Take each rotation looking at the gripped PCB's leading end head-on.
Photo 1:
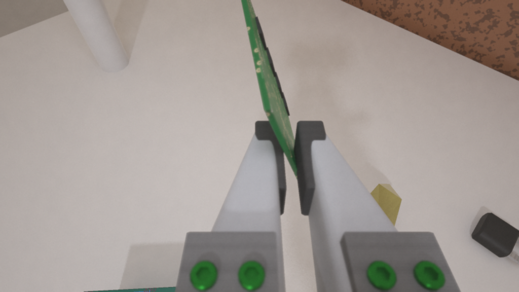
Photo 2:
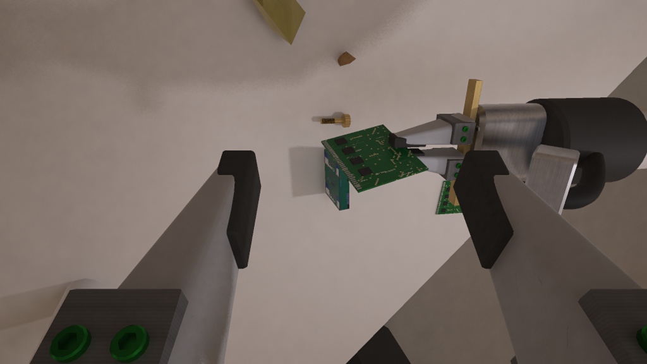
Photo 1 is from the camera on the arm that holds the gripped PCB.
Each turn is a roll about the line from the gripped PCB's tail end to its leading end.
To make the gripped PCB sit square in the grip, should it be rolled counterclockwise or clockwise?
counterclockwise

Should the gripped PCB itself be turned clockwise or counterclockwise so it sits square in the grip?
counterclockwise
